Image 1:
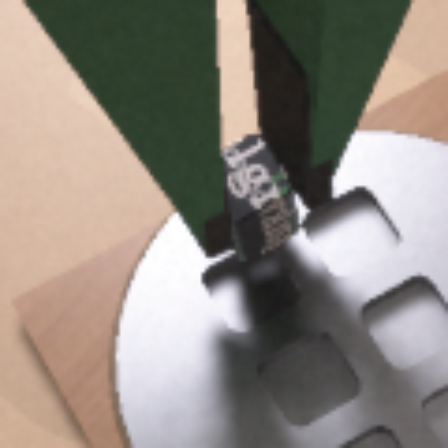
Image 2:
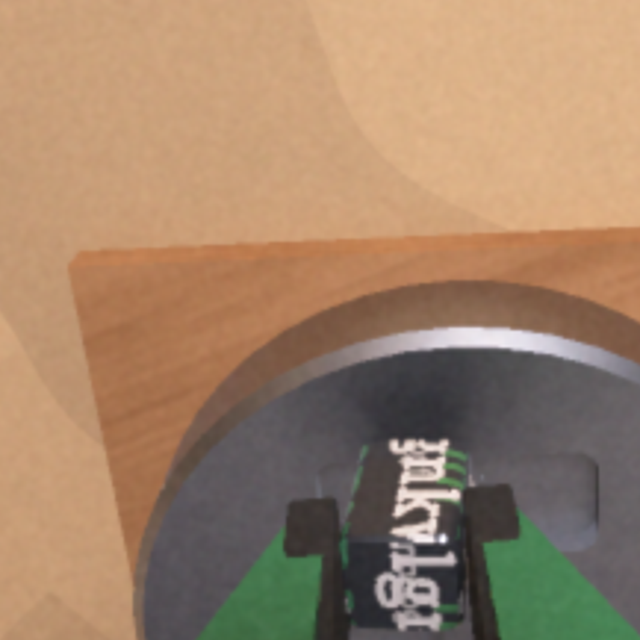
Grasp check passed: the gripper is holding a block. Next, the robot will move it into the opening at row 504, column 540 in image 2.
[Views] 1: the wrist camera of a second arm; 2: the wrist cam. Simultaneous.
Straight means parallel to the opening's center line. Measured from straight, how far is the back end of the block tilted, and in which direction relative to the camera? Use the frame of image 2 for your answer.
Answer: 4°, away from the camera

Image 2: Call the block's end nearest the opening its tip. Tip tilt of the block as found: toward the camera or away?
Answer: As found, the tip is tilted 4° toward the camera.

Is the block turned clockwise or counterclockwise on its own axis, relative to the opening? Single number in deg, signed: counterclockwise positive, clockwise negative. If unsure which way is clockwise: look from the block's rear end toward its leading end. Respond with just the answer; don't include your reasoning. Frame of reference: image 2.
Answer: 0

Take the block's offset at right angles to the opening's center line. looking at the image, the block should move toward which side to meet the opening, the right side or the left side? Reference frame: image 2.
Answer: the right side

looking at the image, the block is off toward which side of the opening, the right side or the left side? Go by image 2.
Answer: the left side

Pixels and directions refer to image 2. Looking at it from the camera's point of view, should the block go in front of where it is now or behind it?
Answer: behind

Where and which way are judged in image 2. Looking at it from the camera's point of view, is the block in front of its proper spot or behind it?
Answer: front

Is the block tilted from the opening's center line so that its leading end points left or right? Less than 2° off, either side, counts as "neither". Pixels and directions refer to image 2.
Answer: right

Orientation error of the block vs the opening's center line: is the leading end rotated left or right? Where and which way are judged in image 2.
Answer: right
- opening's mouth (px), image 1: (351,231)
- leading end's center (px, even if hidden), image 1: (256,219)
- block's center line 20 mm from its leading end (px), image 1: (243,179)
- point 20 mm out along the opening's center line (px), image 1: (348,183)
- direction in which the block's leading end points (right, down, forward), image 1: [0.04, 0.24, 0.97]
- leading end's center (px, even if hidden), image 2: (418,484)
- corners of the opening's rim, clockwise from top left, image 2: (480,456), (598,451), (598,550), (485,555)
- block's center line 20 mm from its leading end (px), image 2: (402,582)
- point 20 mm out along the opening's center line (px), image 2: (549,589)
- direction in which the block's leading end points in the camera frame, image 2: [0.06, -0.53, 0.85]
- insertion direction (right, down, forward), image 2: [-0.02, -0.46, 0.89]
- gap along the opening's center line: 7.4 mm
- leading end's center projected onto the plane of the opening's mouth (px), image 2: (420,456)
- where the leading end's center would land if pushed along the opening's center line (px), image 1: (259,235)

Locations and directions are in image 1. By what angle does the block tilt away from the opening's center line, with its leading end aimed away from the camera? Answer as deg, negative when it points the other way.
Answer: 5
